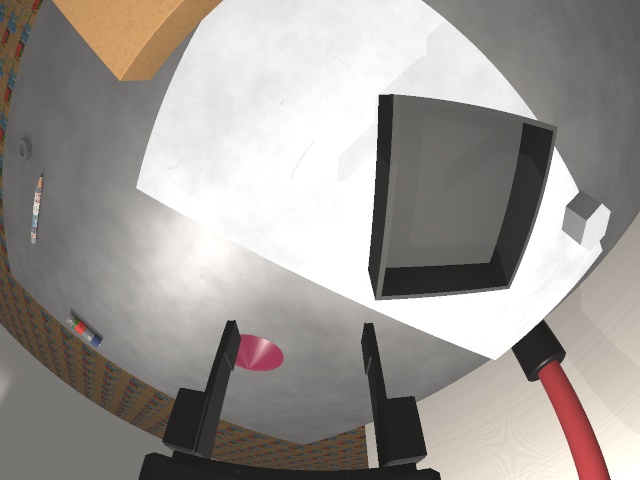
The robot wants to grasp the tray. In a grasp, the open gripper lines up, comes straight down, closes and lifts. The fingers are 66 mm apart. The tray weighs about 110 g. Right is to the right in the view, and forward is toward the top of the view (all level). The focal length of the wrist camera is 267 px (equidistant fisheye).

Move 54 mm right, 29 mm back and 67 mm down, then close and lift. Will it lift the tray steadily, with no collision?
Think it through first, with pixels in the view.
Open fingertips: (333, 290) and (413, 289)
Their height above the table: 21 mm
Way in: a finger hits the tray at (421, 297).
Answer: No.
